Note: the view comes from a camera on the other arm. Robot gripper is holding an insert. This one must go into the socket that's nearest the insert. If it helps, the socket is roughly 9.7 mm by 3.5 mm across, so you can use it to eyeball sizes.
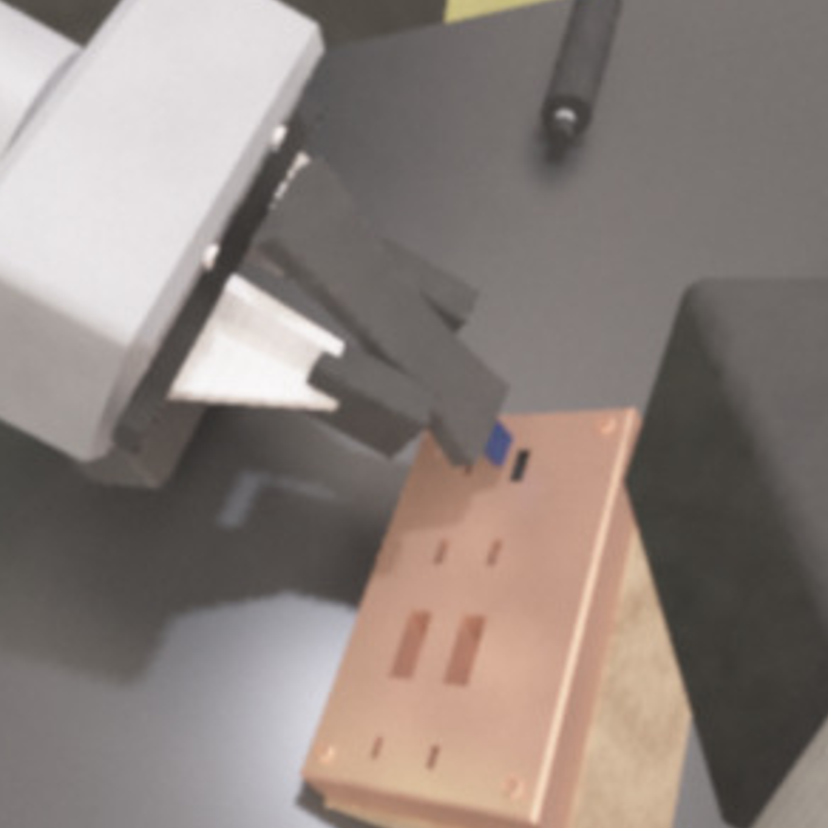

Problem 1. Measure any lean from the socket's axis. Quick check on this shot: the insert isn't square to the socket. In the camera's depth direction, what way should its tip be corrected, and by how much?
Away from the camera, 7°
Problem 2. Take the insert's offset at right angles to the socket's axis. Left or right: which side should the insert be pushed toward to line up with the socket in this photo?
right
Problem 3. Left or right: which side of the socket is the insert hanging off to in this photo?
left
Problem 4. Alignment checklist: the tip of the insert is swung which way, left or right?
right
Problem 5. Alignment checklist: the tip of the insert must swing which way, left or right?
left
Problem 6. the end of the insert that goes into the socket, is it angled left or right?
right
